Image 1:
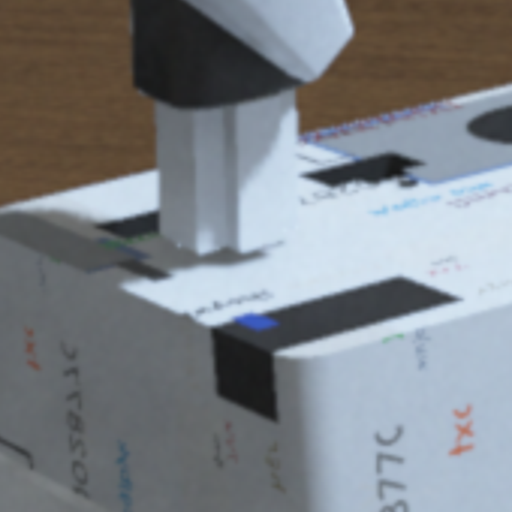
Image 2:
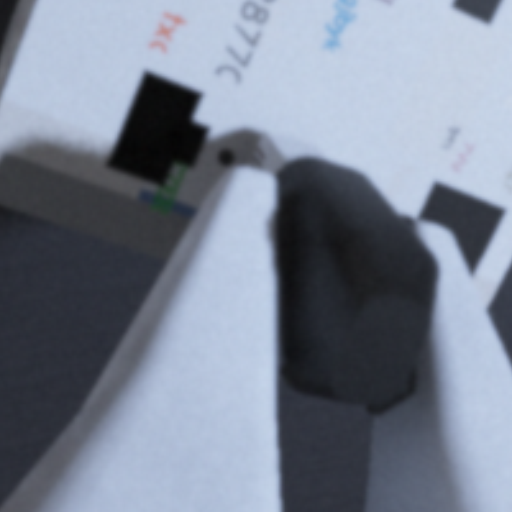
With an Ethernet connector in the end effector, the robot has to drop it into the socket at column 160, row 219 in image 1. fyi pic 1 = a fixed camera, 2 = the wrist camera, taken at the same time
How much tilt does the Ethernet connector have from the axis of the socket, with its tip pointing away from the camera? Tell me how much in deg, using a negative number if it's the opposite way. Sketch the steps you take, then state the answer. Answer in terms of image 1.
If it were straight, the Ethernet connector would be seen about 74° from end-on
It's seen about 69° from end-on
Its rear end leans 74 - 69 = 5° toward the camera, so its tip points away from the camera
Final answer: 5
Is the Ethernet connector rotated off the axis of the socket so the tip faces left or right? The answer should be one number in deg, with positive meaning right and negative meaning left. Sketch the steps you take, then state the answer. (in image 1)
Tip at x=229, y=232
20 mm back along its center line: x=223, y=33
If it were straight, that would be at x=213, y=29
The difference has a component of 9.7 px right
At about 10.6 px/mm, that's 9.7 / 10.6 = 0.9 mm
Its rear end leans asin(0.9 / 20) = 3° that way, so its tip points left
Final answer: -3
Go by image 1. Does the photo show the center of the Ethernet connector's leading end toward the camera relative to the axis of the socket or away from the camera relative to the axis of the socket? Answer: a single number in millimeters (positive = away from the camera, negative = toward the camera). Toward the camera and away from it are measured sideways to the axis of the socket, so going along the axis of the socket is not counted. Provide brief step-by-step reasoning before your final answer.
Image 1: tip at x=229, y=232, socket at x=160, y=219
Image 2: tip at x=272, y=183, socket at x=154, y=130
Let g be the gap along the axis, d the offset away from image 1's camera, and s the offset to the right in image 1
s ≈ 6.6 mm
In image 1 it looks -1.8 mm out along the axis: 0.96 g + 0.28 d = -1.8
In image 2 it looks 8.0 mm out along the axis: 0.28 g - 0.84 d - 0.46 s = 8.0
Solving: g = 1.8 mm, d = -12.5 mm
Final answer: -12.5
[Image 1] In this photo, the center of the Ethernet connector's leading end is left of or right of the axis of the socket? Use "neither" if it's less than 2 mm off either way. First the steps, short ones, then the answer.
Tip at x=229, y=232, socket at x=160, y=219
Gap along the axis ≈ 1.8 mm
Pushed straight in, it lands at x=230, y=250
Its miss has a component of 68.0 px right
Scale that way ≈ 10.28 px/mm
Offset = 68.0 / 10.28 = 6.6 mm
Final answer: Right
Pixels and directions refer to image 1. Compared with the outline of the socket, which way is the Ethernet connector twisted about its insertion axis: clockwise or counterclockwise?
It's twisted counterclockwise.
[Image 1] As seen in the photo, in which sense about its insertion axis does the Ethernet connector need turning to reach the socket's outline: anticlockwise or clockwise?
clockwise
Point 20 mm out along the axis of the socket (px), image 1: x=143, y=23
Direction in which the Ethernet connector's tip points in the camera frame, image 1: [0.02, 0.96, 0.28]
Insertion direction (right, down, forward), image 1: [0.07, 0.98, 0.20]
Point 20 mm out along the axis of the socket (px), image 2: x=165, y=188
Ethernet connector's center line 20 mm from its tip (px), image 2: x=318, y=253
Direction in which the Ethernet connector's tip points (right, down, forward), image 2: [-0.34, -0.42, 0.84]
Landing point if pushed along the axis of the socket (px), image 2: x=270, y=178
